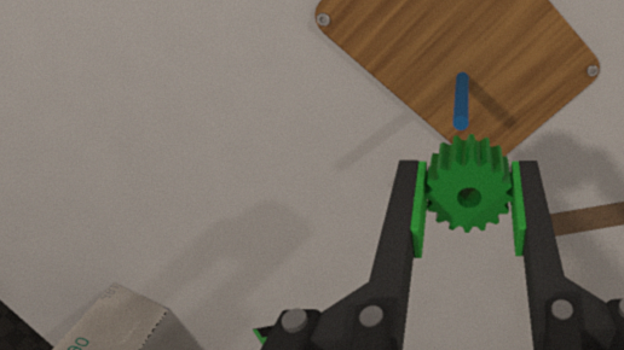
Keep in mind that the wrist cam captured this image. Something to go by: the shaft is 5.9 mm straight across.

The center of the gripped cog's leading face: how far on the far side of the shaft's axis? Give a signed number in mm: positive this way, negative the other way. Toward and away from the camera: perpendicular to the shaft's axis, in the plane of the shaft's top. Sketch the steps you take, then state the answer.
Leading end at [469, 169], shaft at [460, 123]
Gap along the axis ≈ 32.8 mm
Pushed straight on, it lands at [469, 125]
Its miss has a component of 1.5 px away from the camera
Scale that way ≈ 2.42 px/mm
Offset = 1.5 / 2.42 = 0.6 mm
Final answer: 0.6
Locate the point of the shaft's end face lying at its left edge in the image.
[452, 123]
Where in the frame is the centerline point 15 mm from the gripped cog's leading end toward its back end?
[469, 196]
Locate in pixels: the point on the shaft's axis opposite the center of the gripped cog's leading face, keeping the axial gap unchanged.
[458, 167]
